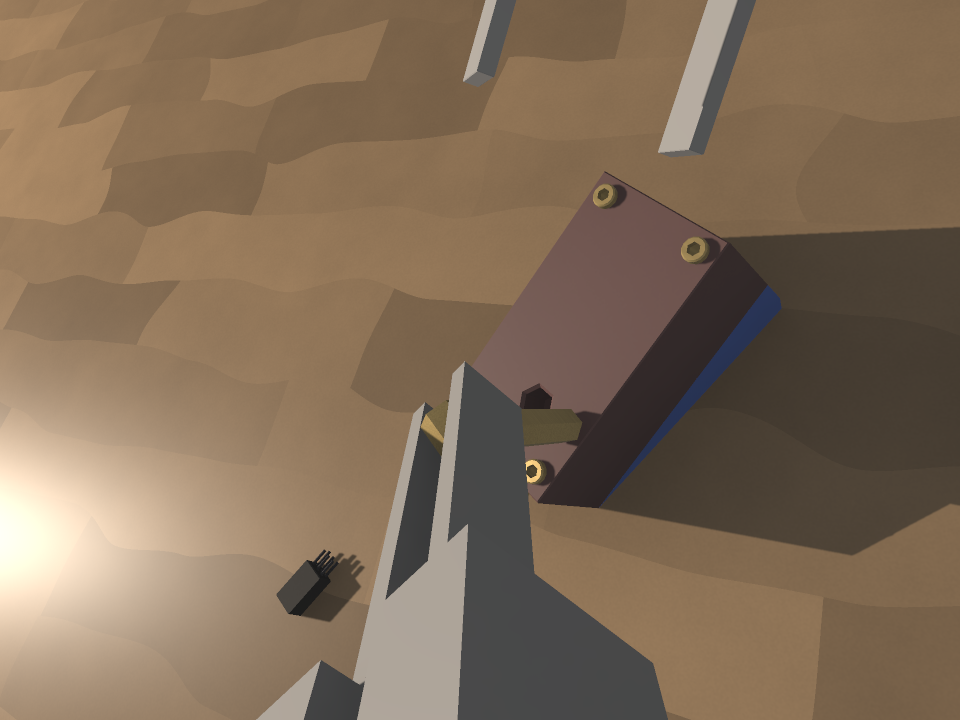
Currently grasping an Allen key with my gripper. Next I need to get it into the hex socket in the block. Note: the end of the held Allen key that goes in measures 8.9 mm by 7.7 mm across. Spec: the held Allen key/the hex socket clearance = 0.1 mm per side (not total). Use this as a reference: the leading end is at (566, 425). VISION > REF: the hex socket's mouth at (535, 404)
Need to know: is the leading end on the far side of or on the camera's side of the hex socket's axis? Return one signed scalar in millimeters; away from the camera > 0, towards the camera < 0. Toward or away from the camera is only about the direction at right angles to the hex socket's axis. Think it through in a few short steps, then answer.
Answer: Leading end at (566, 425), hex socket at (535, 404)
Gap along the axis ≈ 0.8 mm
Pushed straight in, it lands at (568, 426)
Its miss has a component of 37.3 px towards the camera
Scale that way ≈ 3.42 px/mm
Offset = 37.3 / 3.42 = 10.9 mm
Answer: -10.9
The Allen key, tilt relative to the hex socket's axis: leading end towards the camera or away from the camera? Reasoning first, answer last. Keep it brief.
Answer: If it were straight, the Allen key would be seen about 30° from end-on
It's seen about 24° from end-on
Its rear end leans 30 - 24 = 6° towards the camera, so its leading end points away from the camera
Answer: away
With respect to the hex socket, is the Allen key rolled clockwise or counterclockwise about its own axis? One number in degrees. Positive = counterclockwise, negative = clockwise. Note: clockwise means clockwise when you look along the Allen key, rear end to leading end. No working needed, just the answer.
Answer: -11
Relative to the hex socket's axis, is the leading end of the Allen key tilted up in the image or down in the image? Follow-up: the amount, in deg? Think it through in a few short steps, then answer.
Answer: Leading end at (566, 425)
50 mm back along its center line: (456, 431)
If it were straight, that would be at (440, 392)
The difference has a component of 33.2 px down in the image
At about 5.31 px/mm, that's 33.2 / 5.31 = 6.3 mm
Its rear end leans asin(6.3 / 50) = 7° that way, so its leading end points up in the image
Answer: up, 7 degrees
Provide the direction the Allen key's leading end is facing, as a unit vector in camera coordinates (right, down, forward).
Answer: [0.51, 0.06, 0.86]
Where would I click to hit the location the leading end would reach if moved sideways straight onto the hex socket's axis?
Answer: (534, 403)
